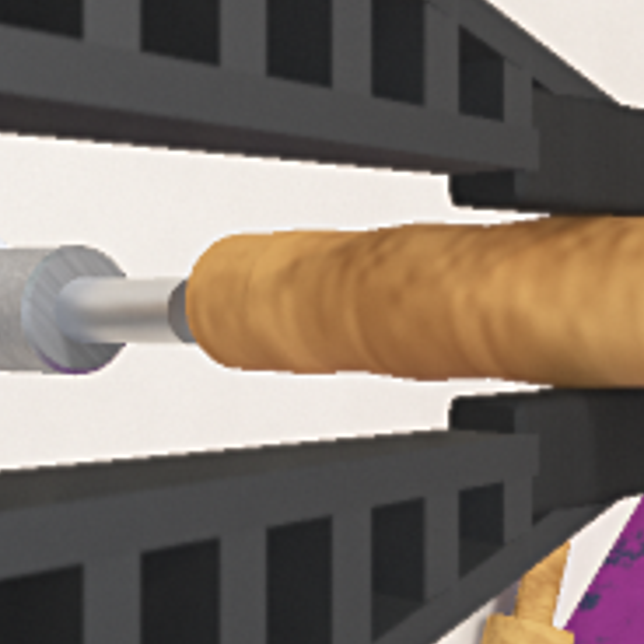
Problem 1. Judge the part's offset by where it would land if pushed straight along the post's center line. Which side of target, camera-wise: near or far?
Near.
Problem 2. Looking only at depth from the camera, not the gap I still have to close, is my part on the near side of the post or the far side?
It's on the near side.
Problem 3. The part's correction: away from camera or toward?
Away from the camera.
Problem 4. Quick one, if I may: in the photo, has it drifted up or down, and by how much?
Up, 0.9 mm
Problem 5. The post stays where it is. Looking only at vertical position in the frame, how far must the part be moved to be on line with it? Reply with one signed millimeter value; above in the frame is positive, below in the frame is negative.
-0.9 mm
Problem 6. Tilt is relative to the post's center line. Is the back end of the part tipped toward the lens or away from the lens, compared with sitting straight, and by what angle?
Toward the lens, 5°
